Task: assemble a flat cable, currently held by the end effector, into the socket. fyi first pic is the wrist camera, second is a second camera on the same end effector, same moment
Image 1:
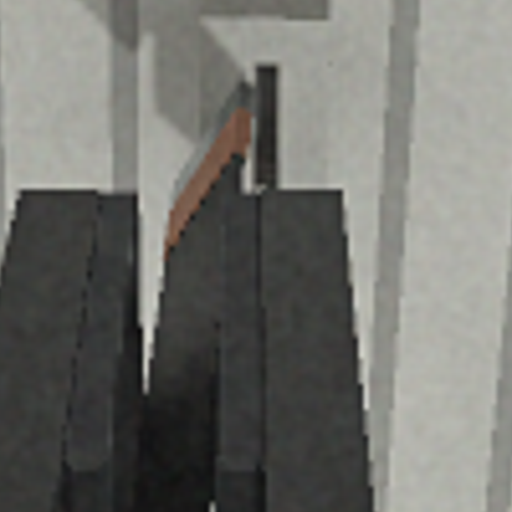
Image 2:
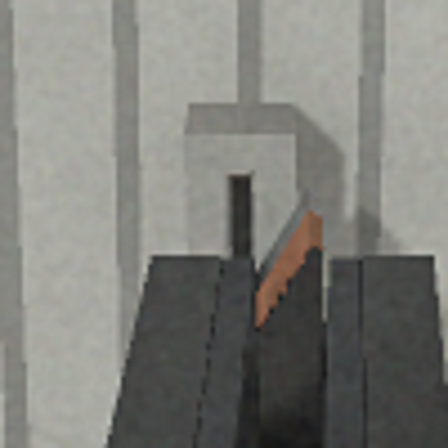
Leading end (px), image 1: (214, 134)
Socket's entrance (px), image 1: (264, 129)
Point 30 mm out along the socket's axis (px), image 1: (241, 429)
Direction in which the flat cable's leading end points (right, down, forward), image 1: [0.04, -0.45, 0.89]
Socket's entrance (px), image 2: (242, 236)
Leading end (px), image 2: (285, 238)
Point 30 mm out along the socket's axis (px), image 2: (235, 406)
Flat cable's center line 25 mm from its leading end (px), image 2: (288, 404)
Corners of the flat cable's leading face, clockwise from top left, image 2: (307, 188), (320, 195), (262, 287), (250, 280)
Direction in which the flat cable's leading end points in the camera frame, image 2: [-0.04, -0.40, 0.92]
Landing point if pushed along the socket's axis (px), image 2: (285, 235)
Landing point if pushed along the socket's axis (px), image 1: (214, 129)
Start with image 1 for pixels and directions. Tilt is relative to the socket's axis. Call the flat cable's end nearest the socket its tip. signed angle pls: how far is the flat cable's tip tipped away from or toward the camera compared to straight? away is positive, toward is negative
+4°
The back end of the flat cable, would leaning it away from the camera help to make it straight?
Yes
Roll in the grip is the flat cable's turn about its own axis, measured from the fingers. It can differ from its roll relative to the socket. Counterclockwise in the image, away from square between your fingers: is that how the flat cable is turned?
No
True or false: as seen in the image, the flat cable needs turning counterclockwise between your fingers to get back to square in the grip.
True
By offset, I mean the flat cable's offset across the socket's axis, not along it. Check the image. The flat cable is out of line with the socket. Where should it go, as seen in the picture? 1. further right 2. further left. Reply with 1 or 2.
1
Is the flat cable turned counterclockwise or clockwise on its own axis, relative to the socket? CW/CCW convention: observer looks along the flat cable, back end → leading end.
Clockwise
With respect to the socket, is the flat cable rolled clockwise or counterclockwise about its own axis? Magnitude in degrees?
Clockwise, 31°
